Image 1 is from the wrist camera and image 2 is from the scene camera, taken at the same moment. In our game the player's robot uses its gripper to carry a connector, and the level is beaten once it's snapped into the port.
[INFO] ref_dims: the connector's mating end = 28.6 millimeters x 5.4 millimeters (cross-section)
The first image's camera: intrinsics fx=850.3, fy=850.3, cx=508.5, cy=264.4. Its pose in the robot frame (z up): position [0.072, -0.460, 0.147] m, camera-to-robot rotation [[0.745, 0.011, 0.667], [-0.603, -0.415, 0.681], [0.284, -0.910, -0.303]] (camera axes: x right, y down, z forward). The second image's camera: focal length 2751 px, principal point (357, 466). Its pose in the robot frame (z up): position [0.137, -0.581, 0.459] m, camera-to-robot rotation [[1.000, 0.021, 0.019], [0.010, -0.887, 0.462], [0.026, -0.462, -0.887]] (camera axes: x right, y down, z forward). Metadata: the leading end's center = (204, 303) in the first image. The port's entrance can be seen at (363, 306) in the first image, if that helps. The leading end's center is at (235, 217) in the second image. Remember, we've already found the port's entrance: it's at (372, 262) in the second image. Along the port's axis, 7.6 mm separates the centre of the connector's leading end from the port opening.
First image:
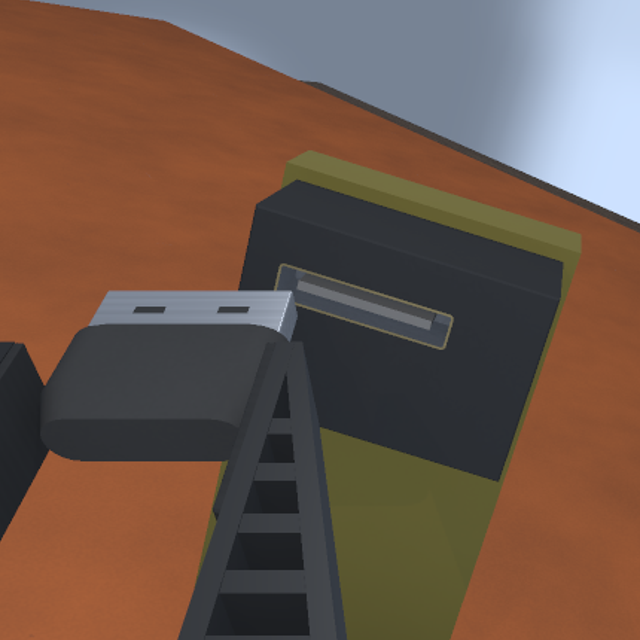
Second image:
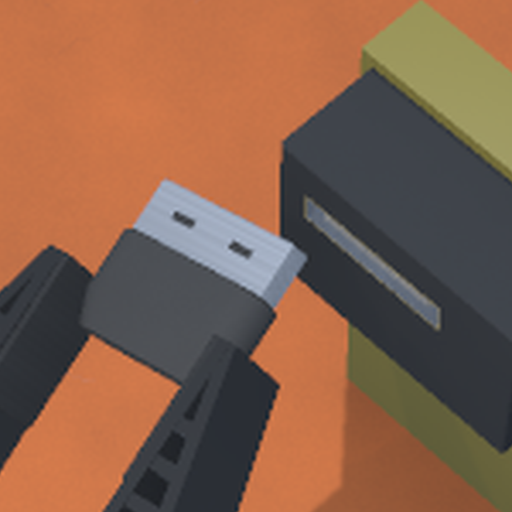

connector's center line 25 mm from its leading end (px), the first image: (151, 425)
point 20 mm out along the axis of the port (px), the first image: (327, 354)
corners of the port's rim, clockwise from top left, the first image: (282, 265), (451, 317), (442, 348), (275, 296)
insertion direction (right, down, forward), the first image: [0.08, -0.29, 0.95]
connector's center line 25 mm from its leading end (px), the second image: (150, 348)
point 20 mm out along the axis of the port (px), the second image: (281, 340)
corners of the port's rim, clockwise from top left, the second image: (307, 197), (439, 310), (437, 328), (307, 217)
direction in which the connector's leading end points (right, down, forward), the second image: [0.53, -0.84, 0.09]
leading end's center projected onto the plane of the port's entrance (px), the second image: (269, 189)
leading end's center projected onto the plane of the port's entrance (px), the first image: (223, 288)

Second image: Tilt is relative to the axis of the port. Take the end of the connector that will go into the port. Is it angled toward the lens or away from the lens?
Toward the lens

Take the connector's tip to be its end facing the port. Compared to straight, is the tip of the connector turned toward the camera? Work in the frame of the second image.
Yes

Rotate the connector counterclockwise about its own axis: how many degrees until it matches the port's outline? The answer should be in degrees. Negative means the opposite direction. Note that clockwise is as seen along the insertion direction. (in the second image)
-15.7

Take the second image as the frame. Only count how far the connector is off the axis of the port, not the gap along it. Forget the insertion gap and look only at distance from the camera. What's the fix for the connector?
Move it toward the camera.

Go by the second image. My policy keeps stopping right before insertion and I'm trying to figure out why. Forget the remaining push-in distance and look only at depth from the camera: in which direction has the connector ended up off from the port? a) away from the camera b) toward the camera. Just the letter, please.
a

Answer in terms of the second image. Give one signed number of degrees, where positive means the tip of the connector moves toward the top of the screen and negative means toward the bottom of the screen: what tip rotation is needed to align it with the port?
-17.0

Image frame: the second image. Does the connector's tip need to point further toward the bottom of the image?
Yes

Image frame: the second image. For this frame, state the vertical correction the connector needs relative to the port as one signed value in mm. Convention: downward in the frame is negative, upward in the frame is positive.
-19.4 mm

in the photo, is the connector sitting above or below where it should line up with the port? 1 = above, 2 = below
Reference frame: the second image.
1
